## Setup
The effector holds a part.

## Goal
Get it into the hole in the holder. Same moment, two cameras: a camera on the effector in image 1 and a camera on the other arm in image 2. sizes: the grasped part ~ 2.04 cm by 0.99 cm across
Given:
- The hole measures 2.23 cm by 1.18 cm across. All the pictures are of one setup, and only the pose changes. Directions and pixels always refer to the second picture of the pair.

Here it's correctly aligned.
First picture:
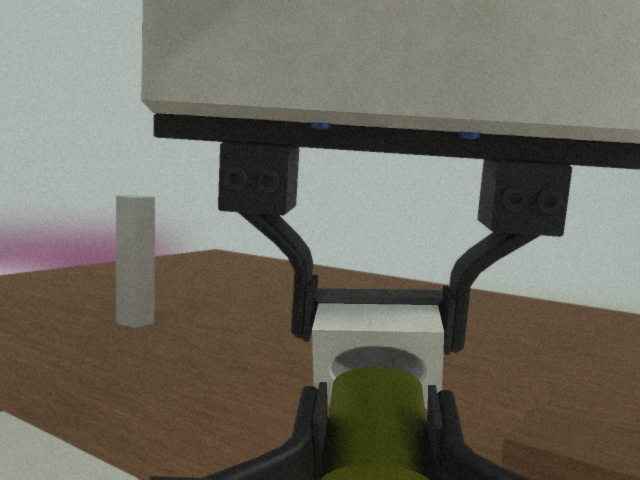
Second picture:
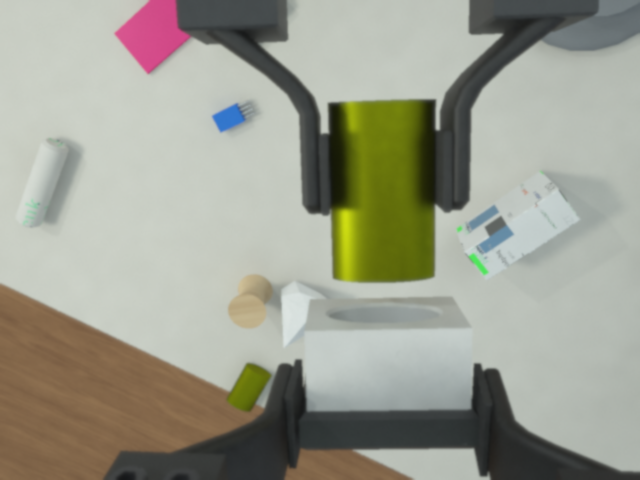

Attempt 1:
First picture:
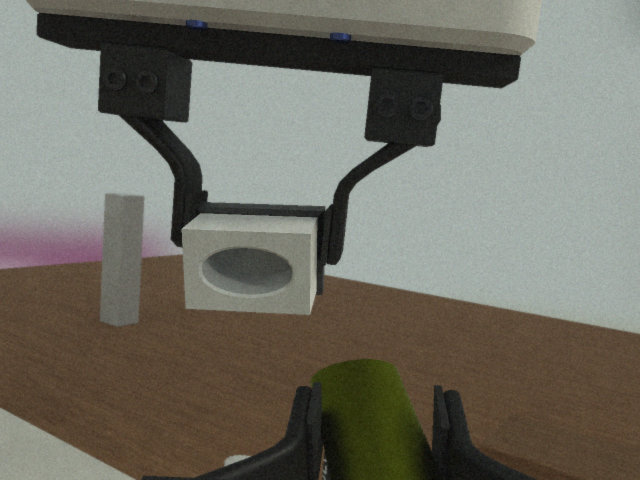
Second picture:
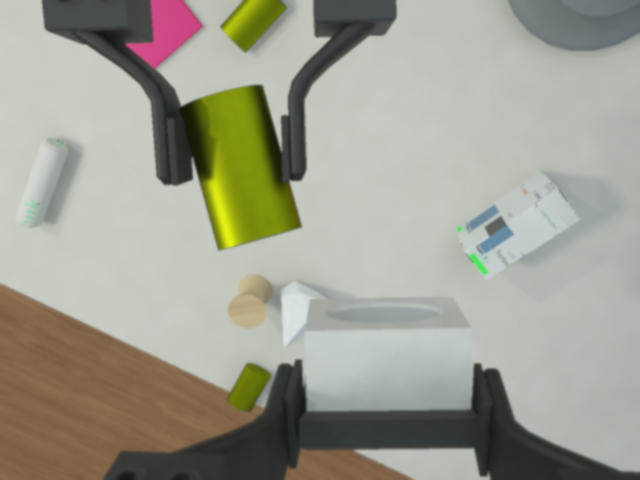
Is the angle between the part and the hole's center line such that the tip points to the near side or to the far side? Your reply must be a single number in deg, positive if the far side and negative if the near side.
-12
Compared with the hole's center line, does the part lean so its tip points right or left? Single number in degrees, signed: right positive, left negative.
14
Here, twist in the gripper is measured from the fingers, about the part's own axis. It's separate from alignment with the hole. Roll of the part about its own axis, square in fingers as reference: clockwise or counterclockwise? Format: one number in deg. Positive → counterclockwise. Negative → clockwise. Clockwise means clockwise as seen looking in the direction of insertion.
-1
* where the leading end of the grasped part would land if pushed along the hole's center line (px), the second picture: (262, 288)

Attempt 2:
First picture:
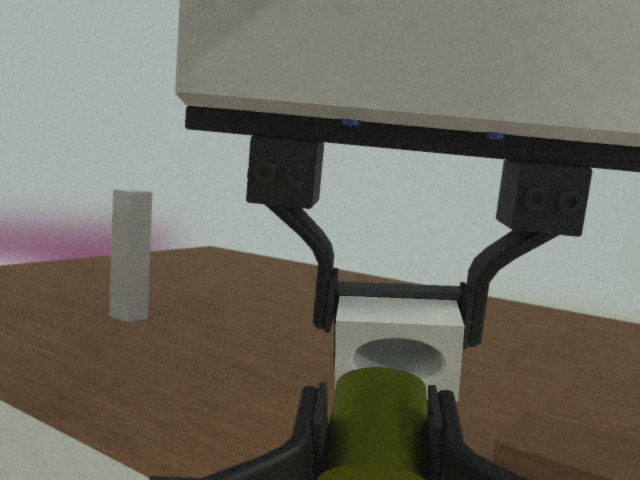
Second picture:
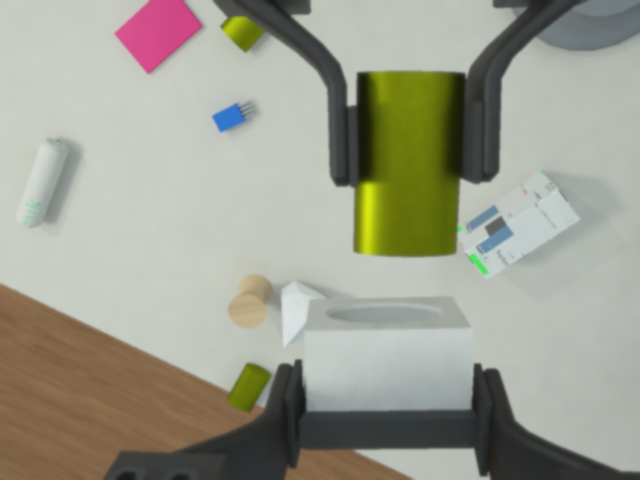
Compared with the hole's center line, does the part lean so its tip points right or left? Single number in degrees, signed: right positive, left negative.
-2
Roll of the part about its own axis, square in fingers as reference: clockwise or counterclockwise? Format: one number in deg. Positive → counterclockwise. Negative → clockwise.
0
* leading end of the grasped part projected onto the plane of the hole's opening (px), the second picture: (404, 312)

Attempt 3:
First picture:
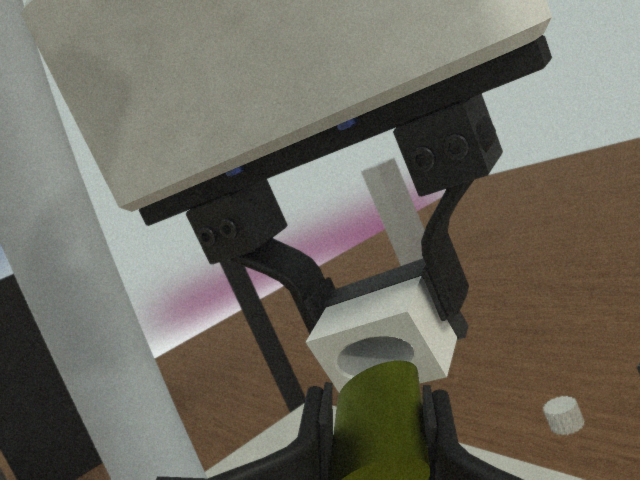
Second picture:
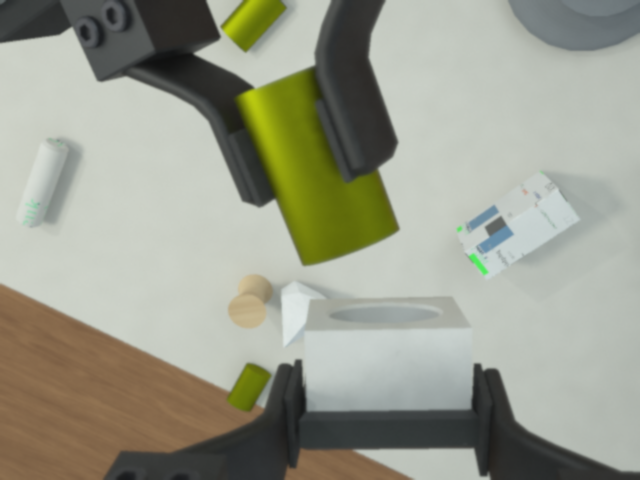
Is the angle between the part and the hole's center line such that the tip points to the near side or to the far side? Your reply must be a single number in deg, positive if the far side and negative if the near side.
4
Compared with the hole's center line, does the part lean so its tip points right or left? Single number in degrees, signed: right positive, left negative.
19
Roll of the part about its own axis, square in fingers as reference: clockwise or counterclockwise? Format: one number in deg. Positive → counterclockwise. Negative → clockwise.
31
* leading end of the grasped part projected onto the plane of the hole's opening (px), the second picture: (352, 315)
